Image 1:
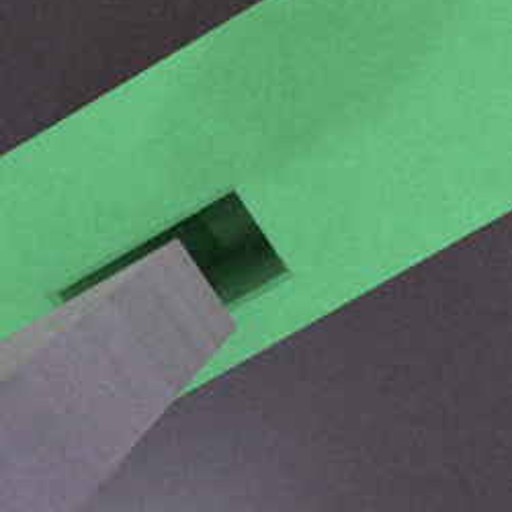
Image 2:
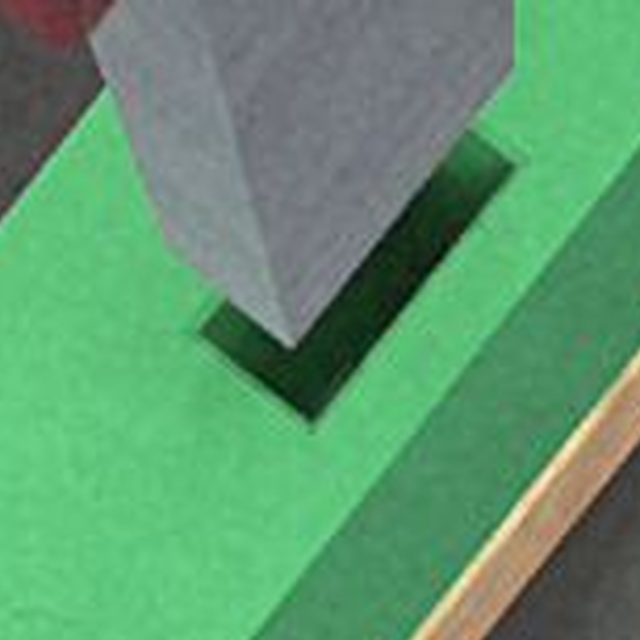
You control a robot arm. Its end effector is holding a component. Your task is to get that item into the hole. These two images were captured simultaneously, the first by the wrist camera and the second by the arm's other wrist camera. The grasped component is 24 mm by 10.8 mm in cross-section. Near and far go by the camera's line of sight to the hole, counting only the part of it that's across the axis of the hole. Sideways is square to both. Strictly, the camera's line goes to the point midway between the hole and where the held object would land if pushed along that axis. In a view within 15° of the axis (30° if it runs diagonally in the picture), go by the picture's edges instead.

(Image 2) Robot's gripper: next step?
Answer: It's lined up and straight, so push it straight in.
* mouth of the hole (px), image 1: (169, 284)
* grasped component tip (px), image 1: (109, 339)
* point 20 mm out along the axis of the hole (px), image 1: (72, 372)
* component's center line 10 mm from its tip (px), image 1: (52, 390)
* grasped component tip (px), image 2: (340, 159)
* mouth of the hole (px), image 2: (356, 244)
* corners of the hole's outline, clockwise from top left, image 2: (400, 67), (517, 160), (311, 421), (195, 328)
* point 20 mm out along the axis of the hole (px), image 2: (332, 107)
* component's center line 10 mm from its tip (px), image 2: (327, 81)
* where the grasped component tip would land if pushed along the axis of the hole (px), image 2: (355, 245)
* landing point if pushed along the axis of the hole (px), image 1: (168, 284)
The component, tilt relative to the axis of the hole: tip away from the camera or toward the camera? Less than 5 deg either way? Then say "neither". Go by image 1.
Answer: neither
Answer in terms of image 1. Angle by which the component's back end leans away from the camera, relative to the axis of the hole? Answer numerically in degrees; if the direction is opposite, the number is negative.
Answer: 0
